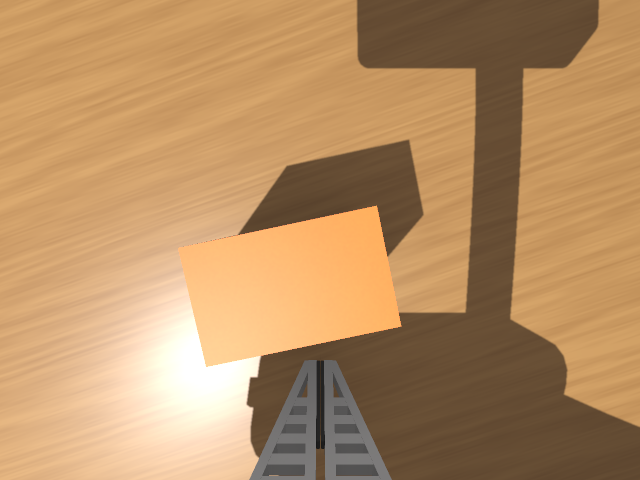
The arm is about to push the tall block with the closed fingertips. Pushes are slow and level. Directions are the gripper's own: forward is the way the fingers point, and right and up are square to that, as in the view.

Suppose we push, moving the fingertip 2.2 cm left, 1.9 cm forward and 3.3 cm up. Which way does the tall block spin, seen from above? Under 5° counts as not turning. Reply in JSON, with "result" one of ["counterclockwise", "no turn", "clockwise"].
{"result": "clockwise"}
